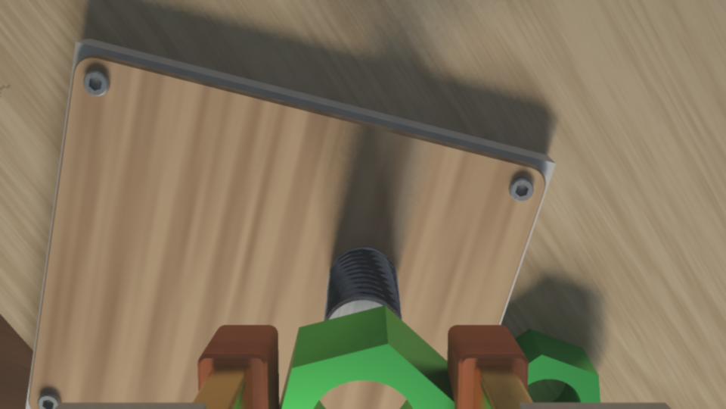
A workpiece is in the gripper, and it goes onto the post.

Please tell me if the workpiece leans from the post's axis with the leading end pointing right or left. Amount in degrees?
0 deg
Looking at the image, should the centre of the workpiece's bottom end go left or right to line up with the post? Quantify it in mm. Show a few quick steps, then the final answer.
Leading end at (362, 381), post at (362, 334)
Gap along the axis ≈ 16.8 mm
Pushed straight on, it lands at (362, 335)
Its miss has a component of 0.0 px left
Scale that way ≈ 5.2 px/mm
Offset = 0.0 / 5.2 = 0.0 mm
=> 0.0 mm
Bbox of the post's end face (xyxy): [325, 300, 400, 368]
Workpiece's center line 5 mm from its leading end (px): (362, 397)
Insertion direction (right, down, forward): [0.00, -0.30, 0.95]
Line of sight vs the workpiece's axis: 31 deg
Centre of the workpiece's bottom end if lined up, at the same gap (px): (362, 380)
